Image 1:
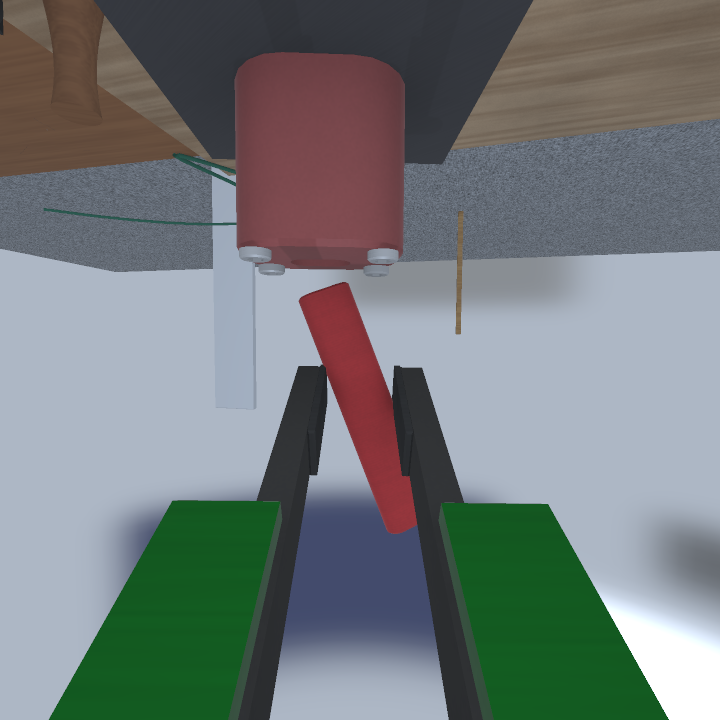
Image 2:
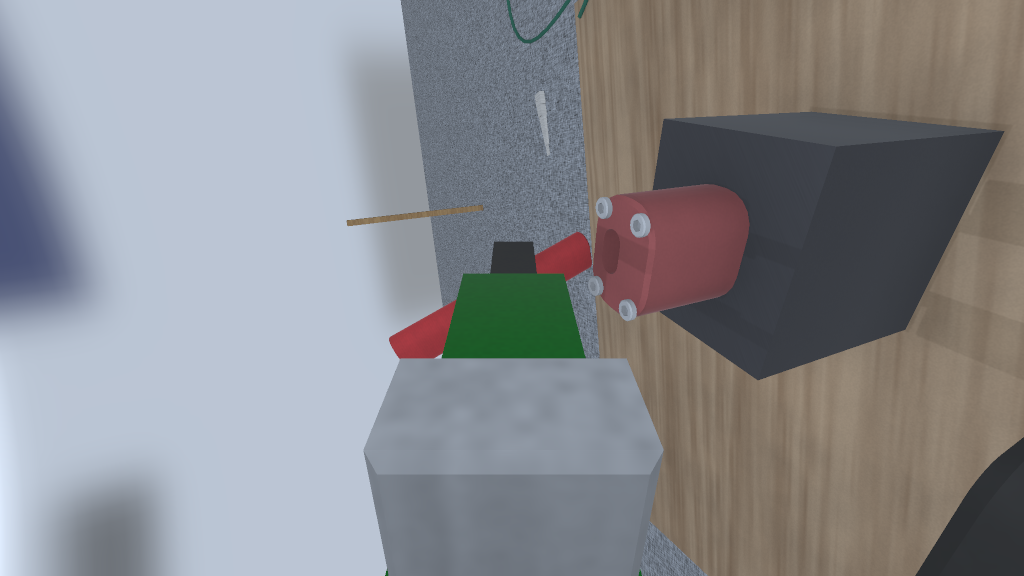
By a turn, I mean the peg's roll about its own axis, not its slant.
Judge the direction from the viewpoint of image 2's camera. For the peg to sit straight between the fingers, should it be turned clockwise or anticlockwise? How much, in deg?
Anticlockwise, 14°
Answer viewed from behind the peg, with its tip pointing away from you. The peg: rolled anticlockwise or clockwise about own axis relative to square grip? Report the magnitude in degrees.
Clockwise, 14°
